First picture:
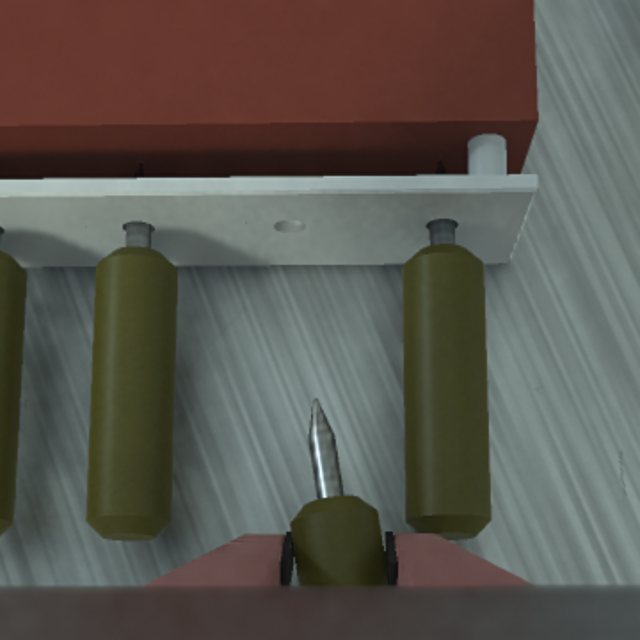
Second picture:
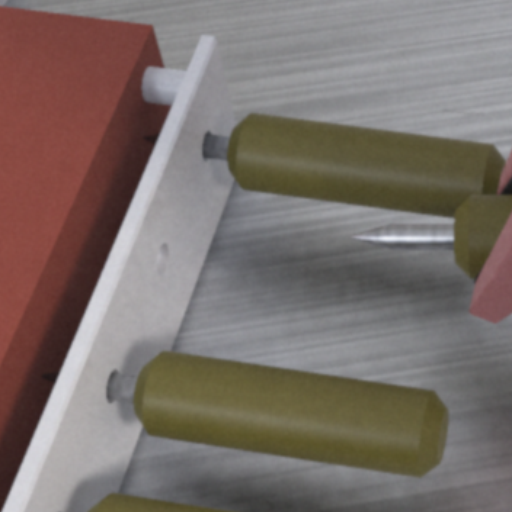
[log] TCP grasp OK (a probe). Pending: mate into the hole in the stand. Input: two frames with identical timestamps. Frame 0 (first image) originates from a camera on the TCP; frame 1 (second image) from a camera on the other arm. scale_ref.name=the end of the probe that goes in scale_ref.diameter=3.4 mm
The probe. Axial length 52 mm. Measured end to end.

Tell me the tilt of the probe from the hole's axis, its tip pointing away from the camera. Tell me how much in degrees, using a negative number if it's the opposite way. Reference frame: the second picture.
-4

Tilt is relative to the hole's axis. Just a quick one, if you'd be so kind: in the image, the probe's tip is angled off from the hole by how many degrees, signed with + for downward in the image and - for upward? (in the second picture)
+8°

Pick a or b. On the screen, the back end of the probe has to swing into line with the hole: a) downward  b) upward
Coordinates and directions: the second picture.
a

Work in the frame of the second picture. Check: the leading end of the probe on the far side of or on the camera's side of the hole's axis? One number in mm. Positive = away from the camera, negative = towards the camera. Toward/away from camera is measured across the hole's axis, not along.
-2.5

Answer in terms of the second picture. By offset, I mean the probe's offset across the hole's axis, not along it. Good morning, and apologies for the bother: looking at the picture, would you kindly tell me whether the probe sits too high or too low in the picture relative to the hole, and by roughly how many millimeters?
Too high, by 6.4 mm

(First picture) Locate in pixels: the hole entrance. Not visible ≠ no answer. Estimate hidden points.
[289, 226]

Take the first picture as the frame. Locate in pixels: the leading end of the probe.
[315, 398]

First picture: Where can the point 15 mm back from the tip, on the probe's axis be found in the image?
[333, 514]

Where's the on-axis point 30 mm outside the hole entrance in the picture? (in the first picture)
[288, 441]

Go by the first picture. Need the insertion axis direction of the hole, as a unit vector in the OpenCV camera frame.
[0.00, -0.98, 0.19]

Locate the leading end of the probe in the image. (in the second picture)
[352, 236]

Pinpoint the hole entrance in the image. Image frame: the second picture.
[162, 259]

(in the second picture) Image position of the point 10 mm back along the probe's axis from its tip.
[429, 237]

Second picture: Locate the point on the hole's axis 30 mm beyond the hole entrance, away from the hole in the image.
[381, 290]

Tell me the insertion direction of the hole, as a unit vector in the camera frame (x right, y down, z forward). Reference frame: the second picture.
[-0.98, -0.14, 0.10]

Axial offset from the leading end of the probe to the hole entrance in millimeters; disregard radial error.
25.8 mm

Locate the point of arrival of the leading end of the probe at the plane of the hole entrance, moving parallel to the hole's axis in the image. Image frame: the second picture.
[162, 210]

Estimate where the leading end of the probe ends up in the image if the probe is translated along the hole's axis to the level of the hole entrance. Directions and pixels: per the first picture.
[315, 208]
